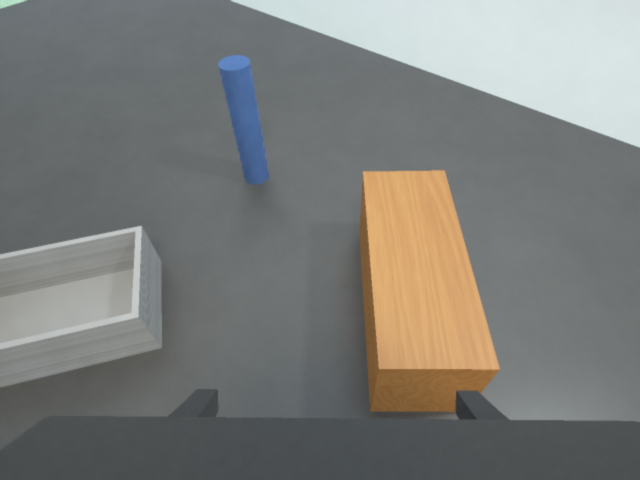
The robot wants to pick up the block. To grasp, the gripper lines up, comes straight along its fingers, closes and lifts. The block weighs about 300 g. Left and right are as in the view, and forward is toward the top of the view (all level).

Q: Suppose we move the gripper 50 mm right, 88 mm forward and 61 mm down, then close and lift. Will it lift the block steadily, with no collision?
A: Yes.

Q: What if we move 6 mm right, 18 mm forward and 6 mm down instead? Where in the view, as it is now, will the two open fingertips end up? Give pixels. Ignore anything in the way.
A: [247, 355] and [458, 356]

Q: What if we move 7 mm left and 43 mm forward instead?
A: [217, 286] and [411, 285]
